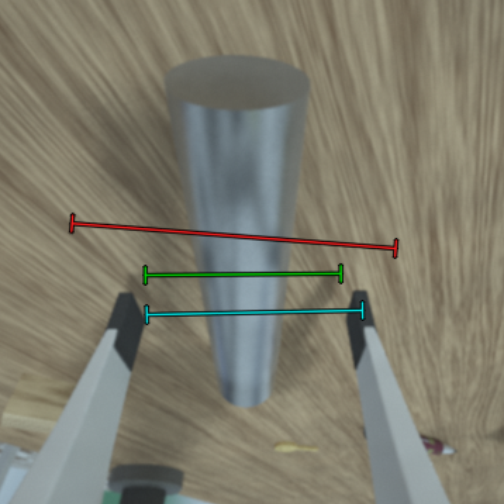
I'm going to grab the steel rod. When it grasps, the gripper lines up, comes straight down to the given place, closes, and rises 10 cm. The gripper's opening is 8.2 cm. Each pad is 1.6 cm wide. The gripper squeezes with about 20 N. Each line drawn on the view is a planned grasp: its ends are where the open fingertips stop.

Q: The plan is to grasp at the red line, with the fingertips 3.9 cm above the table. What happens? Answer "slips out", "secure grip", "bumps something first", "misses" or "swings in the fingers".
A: misses
